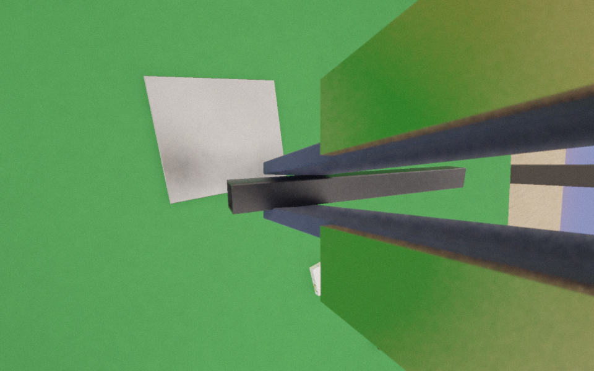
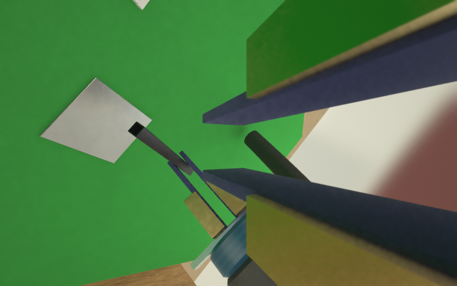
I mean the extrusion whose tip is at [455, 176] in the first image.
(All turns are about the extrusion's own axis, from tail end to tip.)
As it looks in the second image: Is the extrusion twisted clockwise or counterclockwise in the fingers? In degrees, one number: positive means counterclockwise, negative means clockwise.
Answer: 11

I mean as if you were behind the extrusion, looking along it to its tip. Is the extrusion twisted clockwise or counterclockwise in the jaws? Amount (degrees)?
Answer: Clockwise, 11°

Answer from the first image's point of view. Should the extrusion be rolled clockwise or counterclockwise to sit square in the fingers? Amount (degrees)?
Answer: Counterclockwise, 11°

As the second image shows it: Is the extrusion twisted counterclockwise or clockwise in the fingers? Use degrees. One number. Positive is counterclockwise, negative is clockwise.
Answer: 11
